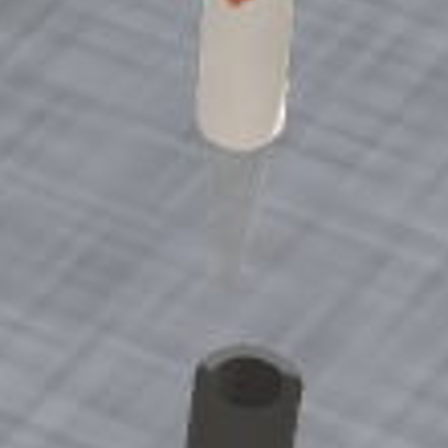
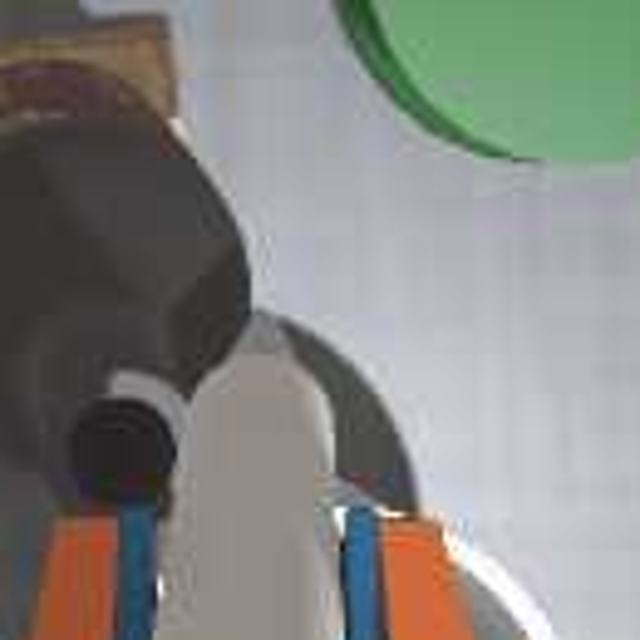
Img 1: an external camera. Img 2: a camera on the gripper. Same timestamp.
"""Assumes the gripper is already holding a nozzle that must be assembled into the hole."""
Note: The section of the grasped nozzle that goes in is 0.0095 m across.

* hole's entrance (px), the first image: (248, 382)
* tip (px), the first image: (227, 291)
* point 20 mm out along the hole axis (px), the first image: (263, 267)
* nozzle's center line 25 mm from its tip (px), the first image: (236, 166)
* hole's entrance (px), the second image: (121, 453)
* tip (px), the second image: (265, 319)
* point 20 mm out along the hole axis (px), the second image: (140, 516)
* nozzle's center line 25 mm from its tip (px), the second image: (261, 394)
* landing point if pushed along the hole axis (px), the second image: (264, 318)
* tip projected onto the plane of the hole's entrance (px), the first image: (227, 293)

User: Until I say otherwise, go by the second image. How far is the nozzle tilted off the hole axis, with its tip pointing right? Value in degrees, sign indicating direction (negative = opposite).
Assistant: +8.3

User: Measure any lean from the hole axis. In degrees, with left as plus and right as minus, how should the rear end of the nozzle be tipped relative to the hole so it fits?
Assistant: -8.3°

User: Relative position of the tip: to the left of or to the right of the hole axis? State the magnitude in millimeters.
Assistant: right, 13 mm

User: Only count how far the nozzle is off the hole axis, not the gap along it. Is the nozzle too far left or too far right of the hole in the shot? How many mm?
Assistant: Right, 13 mm

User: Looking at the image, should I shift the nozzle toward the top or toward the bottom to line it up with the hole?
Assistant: Shift it toward the bottom of the image.

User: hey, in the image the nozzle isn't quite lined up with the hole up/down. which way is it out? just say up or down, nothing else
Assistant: up

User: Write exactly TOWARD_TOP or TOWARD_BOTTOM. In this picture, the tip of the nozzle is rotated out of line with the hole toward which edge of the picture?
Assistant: TOWARD_TOP

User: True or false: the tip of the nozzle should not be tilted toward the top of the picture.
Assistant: True
